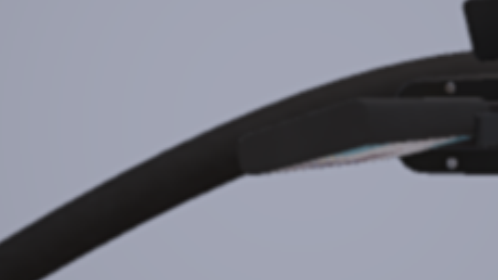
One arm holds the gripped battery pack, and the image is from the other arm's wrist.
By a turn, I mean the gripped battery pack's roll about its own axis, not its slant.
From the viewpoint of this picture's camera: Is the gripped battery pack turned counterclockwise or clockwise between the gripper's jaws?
counterclockwise
